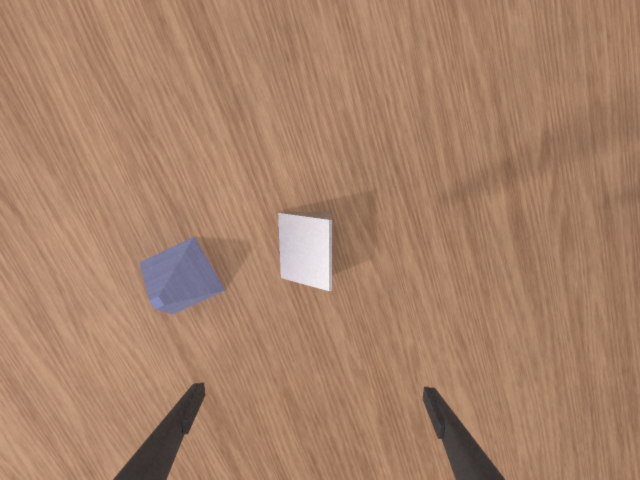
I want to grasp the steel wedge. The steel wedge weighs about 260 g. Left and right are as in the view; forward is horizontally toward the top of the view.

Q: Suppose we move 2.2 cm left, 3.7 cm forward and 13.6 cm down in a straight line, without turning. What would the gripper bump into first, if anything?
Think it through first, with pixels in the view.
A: Path of the gripper's tip: [314, 390] to [288, 237]
Height above the table: 12.2 cm to -1.3 cm
After 12.9 cm, a finger hits the table at [358, 243].
Answer: The table
